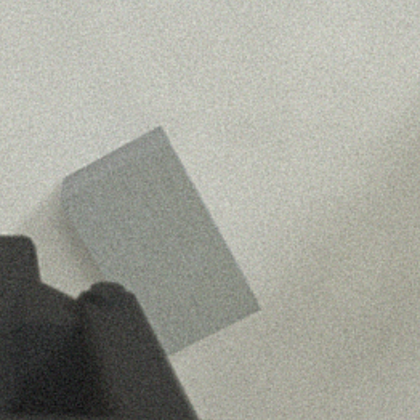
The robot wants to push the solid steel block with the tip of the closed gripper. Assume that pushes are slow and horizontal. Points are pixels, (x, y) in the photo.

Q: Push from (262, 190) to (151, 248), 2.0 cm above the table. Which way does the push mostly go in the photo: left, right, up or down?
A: left

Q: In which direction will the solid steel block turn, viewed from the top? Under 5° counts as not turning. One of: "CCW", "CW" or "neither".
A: neither
